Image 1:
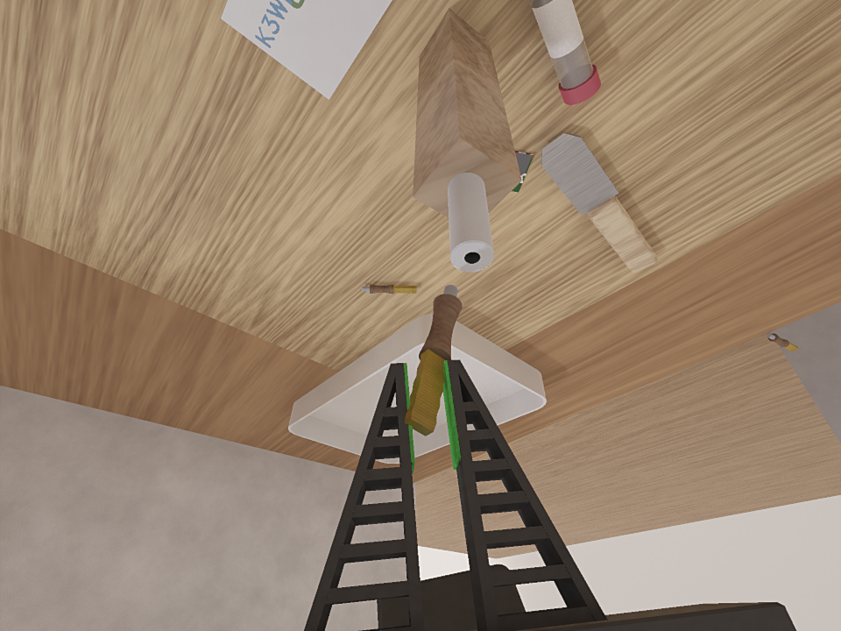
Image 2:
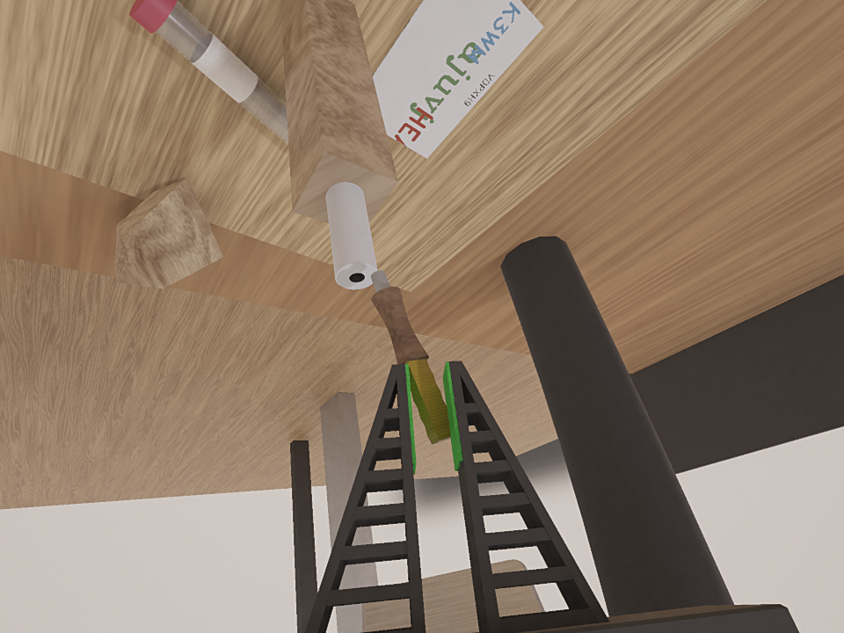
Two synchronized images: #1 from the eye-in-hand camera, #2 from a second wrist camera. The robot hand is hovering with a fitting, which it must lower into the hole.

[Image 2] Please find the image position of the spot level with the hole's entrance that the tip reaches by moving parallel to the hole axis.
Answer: (374, 258)
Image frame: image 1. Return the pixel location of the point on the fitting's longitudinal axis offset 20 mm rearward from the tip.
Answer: (437, 346)
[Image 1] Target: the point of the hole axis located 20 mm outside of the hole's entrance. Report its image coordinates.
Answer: (477, 320)
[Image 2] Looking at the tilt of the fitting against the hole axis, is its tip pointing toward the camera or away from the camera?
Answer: toward
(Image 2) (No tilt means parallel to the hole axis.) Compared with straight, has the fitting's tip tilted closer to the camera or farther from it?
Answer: Closer to the camera.
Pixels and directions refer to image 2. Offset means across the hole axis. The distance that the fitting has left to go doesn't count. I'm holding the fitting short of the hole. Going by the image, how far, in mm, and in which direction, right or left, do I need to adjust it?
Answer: 5 mm, left
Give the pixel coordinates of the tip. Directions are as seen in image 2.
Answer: (377, 274)
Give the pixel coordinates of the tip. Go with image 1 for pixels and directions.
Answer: (451, 289)
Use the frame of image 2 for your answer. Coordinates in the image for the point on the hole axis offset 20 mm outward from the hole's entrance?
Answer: (367, 346)
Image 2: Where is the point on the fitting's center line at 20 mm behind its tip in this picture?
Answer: (407, 348)
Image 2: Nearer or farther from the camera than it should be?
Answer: nearer
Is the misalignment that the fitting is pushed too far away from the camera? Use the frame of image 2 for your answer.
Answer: No
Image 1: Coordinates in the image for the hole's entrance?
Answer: (472, 257)
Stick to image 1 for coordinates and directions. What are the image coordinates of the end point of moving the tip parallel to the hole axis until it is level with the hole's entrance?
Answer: (450, 276)
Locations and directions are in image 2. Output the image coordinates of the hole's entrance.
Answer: (357, 277)
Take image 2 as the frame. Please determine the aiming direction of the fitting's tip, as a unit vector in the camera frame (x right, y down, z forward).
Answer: [-0.37, -0.85, 0.36]
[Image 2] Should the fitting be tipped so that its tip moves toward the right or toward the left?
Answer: Its tip should move toward the right.
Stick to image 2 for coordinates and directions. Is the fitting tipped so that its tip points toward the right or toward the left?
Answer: Its tip points toward the left.
